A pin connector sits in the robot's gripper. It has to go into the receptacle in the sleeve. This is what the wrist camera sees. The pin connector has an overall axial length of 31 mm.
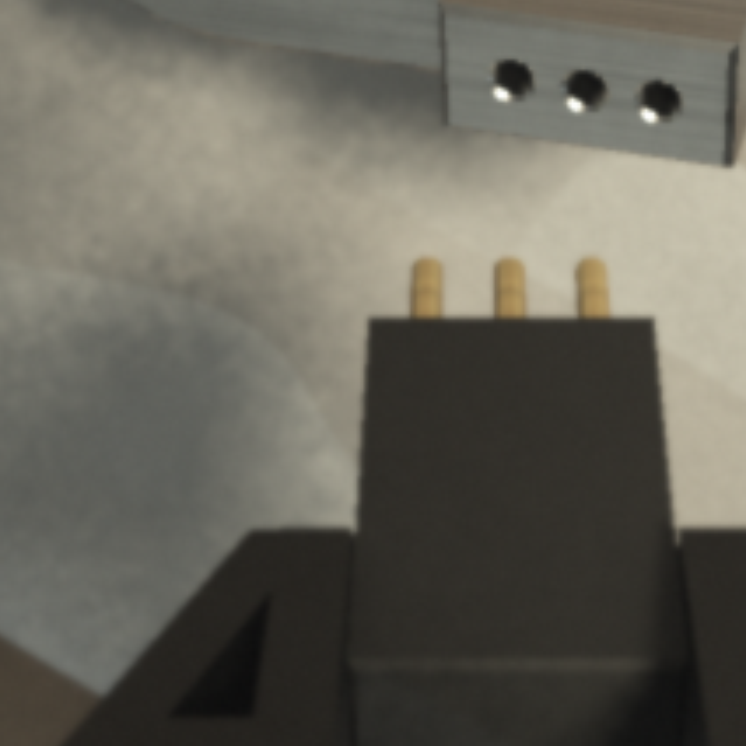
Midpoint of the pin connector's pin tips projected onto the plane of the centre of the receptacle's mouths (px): (587,84)
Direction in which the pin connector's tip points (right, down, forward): [0.00, -0.57, 0.82]
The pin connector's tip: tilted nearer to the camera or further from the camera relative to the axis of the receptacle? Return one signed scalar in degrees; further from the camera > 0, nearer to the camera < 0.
15
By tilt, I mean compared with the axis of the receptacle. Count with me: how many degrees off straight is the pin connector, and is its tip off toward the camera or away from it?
15 degrees, away from the camera.
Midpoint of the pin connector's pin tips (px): (509,270)
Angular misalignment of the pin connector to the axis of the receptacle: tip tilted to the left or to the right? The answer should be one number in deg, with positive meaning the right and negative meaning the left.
-11
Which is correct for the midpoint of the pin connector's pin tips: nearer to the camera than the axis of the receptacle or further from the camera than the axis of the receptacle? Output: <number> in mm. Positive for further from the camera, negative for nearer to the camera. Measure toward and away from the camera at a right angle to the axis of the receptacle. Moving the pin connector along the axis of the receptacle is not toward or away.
-0.4
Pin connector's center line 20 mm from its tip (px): (513,533)
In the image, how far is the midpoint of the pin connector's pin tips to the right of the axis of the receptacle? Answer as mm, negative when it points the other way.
0.0
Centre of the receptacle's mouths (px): (584,90)
